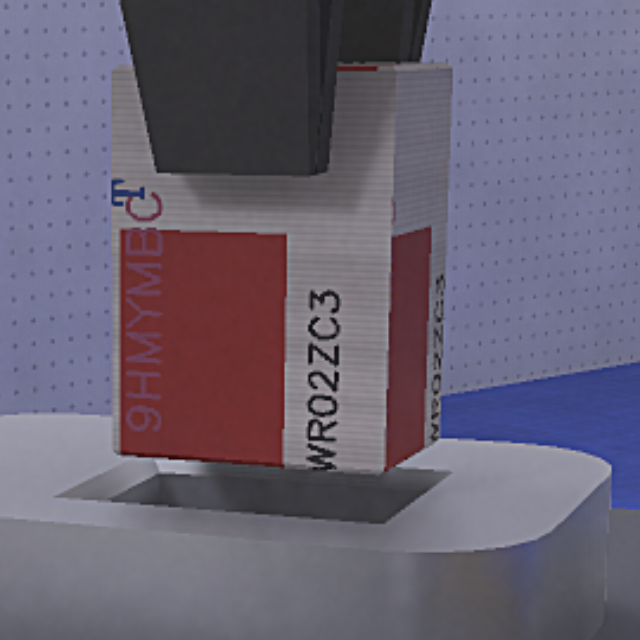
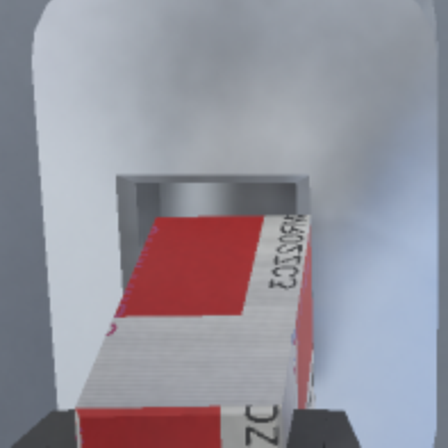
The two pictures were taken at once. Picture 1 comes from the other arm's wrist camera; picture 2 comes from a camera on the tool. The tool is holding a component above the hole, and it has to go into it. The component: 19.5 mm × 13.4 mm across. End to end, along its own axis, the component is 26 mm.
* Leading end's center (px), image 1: [278, 449]
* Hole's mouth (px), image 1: [257, 484]
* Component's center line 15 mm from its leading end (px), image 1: [281, 233]
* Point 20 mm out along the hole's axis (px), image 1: [259, 192]
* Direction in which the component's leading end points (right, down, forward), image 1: [0.00, 0.96, 0.27]
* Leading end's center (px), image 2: [237, 315]
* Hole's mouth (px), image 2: [217, 295]
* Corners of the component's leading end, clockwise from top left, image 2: [157, 215], [310, 213], [314, 410], [167, 413]
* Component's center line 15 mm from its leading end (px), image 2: [211, 428]
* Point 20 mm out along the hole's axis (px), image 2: [168, 446]
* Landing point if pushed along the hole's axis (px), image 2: [241, 302]
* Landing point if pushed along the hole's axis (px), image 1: [277, 478]
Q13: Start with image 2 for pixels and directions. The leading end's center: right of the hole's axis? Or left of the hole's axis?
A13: Right
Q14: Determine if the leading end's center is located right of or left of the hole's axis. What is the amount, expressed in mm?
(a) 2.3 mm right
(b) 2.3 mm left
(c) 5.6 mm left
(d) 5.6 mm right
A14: a
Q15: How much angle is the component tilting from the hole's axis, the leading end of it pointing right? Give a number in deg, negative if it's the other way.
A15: -1
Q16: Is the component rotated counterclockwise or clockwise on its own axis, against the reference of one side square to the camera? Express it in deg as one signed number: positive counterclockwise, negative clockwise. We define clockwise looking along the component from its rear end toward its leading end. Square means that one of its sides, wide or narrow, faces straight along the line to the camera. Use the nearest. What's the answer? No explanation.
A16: +14
